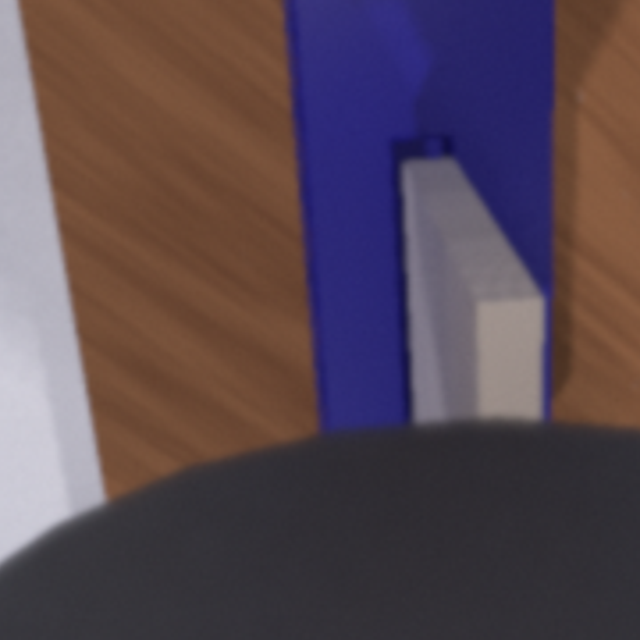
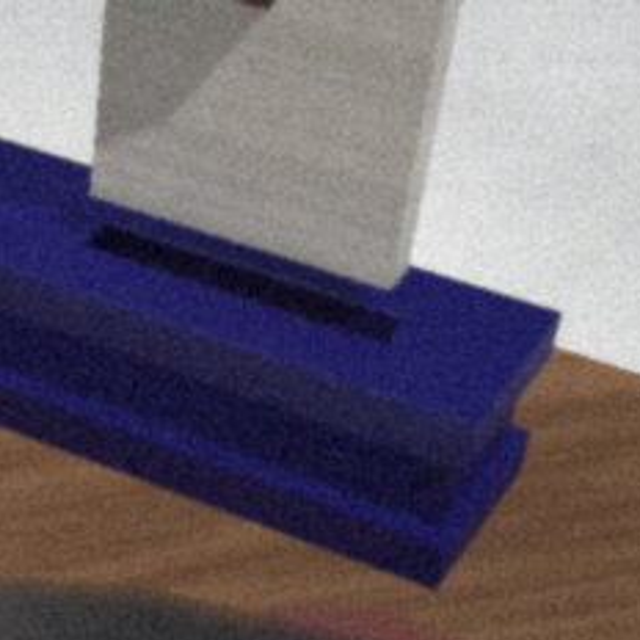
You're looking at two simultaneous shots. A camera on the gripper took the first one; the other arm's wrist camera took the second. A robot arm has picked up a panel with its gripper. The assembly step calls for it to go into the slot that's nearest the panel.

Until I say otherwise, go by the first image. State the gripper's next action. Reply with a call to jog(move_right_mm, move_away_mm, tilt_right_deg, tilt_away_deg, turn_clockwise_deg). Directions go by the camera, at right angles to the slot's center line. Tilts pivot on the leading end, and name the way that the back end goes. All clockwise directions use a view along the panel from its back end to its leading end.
jog(0.3, 0.1, 0, 0, 0)
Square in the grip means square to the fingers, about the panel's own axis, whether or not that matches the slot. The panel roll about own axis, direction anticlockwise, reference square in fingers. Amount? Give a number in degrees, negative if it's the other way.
+1
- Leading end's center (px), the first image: x=433, y=331
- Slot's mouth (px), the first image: x=428, y=310
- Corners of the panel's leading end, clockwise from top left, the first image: x=402, y=160, x=452, y=157, x=461, y=480, x=417, y=484
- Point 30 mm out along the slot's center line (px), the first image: x=470, y=411
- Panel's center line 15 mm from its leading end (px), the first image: x=454, y=380
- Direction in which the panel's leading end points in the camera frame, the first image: [-0.19, -0.47, 0.86]
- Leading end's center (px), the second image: x=244, y=232
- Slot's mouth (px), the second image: x=239, y=279
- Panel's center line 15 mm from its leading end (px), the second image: x=259, y=121
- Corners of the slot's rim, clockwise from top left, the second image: x=82, y=242, x=106, y=221, x=404, y=317, x=383, y=341
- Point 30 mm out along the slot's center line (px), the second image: x=269, y=56
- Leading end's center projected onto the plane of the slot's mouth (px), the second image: x=238, y=280
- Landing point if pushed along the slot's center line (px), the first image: x=425, y=310
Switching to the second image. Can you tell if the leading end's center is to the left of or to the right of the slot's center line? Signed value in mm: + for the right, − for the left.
0
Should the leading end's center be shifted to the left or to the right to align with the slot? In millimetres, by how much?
0 mm
